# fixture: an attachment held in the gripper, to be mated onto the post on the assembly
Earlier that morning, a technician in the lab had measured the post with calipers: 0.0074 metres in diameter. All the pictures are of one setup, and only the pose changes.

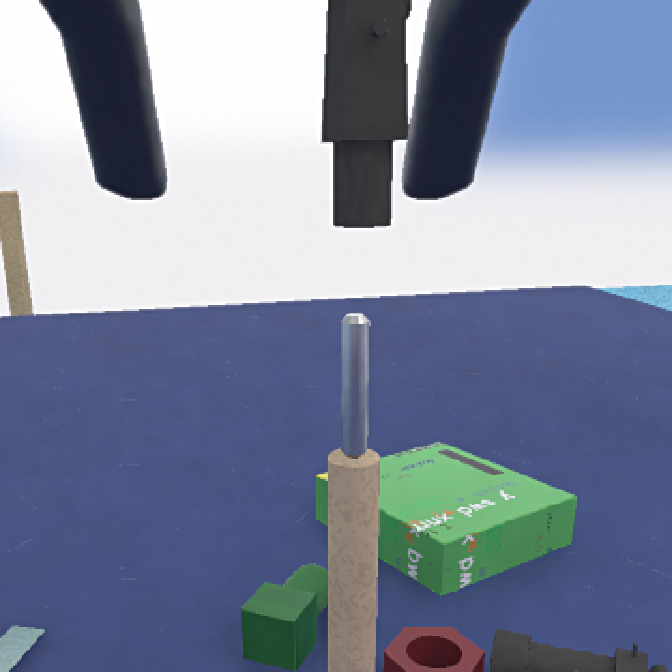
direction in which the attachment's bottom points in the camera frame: [0.02, 0.95, 0.33]

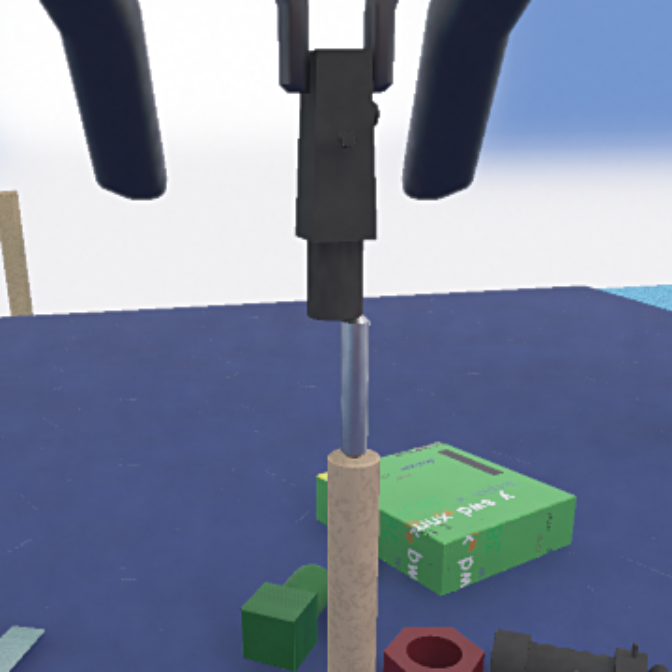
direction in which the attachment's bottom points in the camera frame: [0.02, 0.94, 0.35]

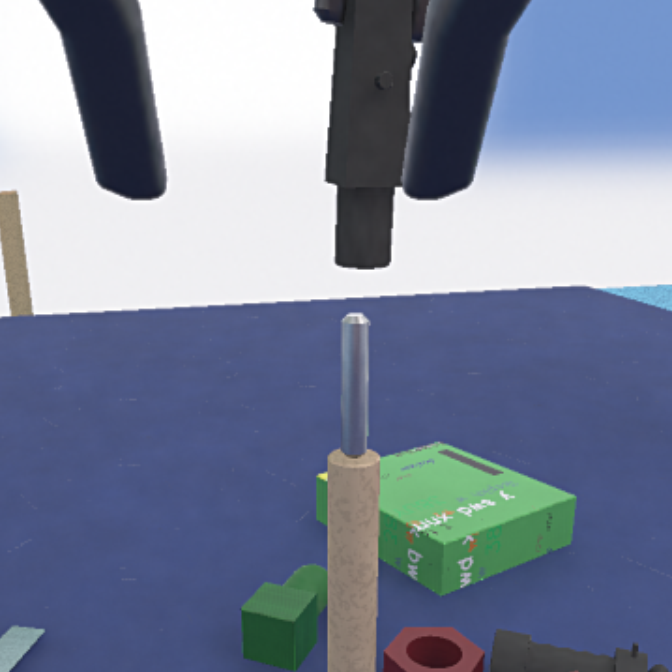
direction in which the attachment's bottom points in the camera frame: [-0.01, 0.92, 0.38]

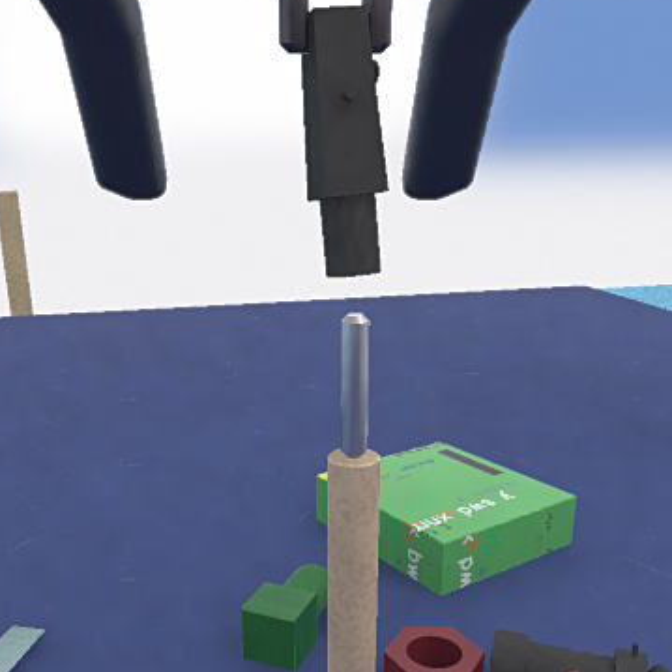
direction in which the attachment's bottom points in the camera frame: [0.11, 0.96, 0.25]

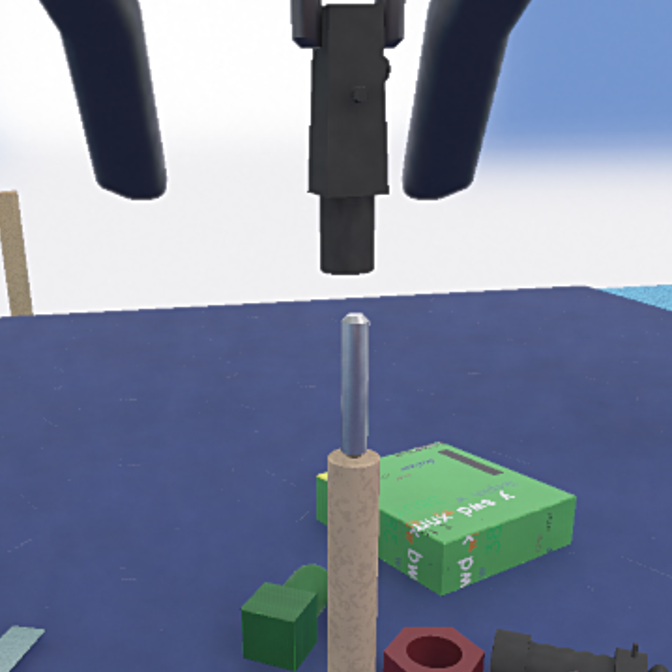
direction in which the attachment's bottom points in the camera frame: [0.03, 0.92, 0.38]

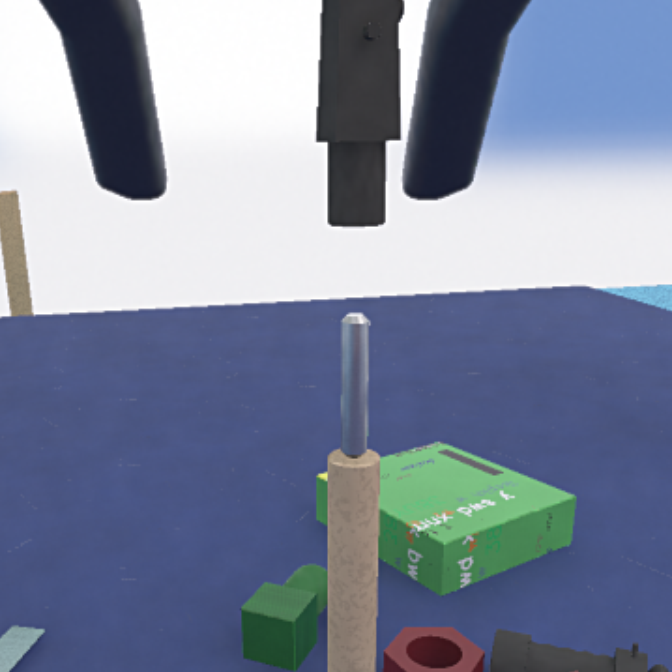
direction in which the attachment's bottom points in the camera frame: [0.02, 0.94, 0.35]

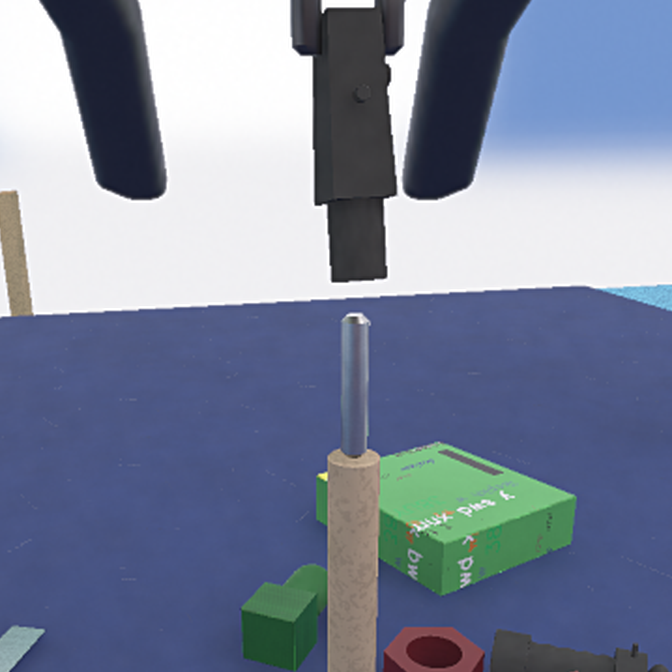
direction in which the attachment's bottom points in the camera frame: [0.07, 0.98, 0.21]

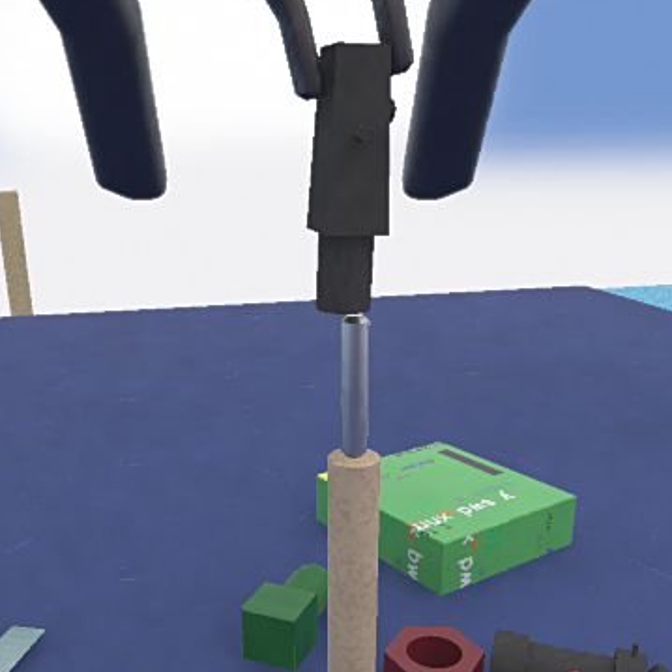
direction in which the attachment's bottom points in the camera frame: [-0.02, 0.93, 0.36]
